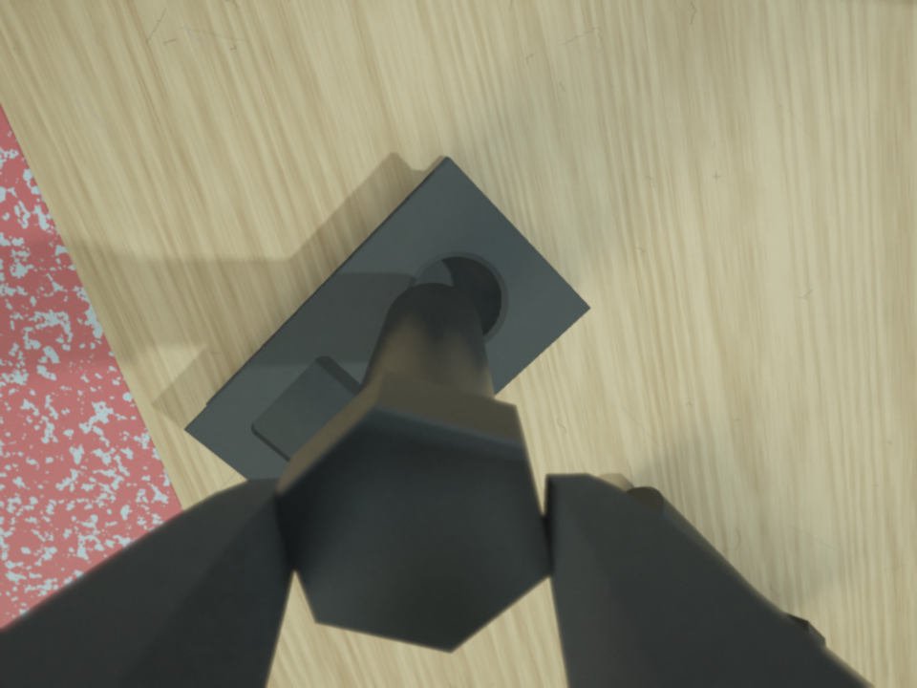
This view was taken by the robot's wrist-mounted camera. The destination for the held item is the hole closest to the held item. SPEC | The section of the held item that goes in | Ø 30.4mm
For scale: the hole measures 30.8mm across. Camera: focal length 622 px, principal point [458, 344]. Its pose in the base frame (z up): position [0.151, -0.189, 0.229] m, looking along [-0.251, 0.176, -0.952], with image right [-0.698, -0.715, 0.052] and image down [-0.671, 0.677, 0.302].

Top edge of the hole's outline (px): [457, 257]
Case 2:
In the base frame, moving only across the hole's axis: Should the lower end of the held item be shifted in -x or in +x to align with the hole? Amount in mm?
2.4 mm -x
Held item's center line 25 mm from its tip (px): [430, 353]
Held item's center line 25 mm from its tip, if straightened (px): [434, 353]
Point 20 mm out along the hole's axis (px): [460, 318]
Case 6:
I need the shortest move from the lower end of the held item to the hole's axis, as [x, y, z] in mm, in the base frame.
[-2.4, -9.3, 0.0]
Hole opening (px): [457, 303]
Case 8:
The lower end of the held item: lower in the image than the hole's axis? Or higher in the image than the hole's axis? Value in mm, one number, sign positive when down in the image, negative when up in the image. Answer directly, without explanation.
4.8
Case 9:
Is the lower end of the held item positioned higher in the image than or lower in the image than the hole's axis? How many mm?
4.8 mm lower
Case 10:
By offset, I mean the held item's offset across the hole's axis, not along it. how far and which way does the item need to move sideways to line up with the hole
8.3 mm right
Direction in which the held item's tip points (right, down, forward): [-0.02, -0.30, 0.95]
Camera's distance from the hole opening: 20.9 cm
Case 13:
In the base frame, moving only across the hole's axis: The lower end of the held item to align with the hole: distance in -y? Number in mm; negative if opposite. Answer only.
9.3
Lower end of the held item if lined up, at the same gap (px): [459, 313]
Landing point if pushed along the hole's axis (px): [432, 317]
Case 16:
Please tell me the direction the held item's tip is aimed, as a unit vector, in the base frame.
[-0.03, -0.02, -1.00]
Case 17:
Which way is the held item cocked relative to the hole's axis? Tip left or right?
Right
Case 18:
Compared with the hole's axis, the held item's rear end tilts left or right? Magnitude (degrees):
2 degrees left
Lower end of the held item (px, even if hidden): [432, 328]
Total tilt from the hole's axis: 2 degrees
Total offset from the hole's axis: 9.6 mm
